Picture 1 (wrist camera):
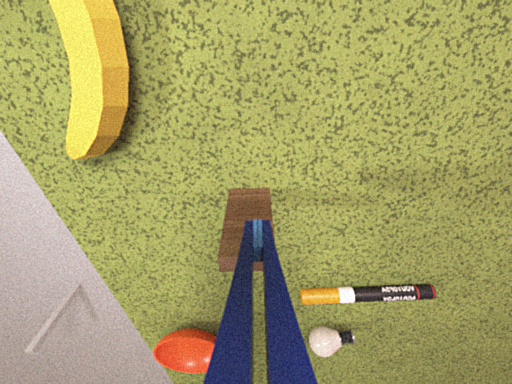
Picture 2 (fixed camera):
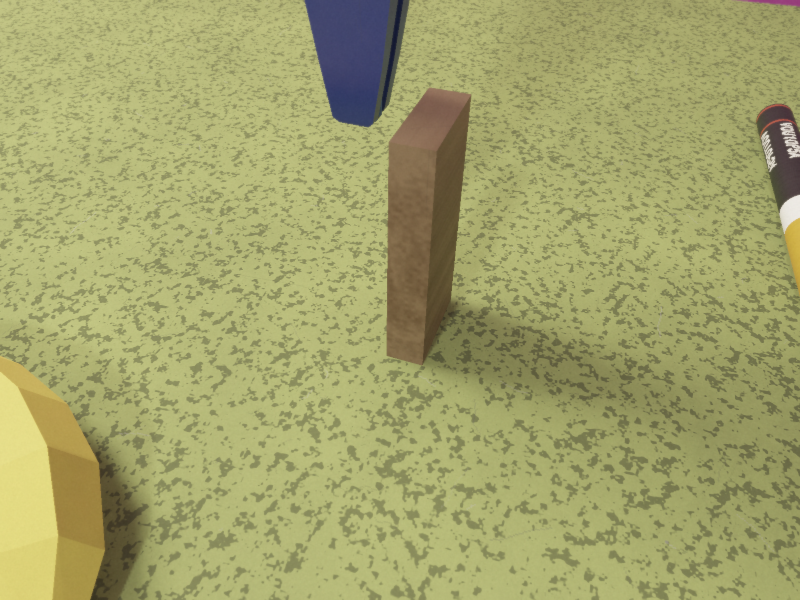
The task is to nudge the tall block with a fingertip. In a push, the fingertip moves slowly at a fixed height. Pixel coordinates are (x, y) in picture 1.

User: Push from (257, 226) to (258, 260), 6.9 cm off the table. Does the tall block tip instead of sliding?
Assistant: Yes.
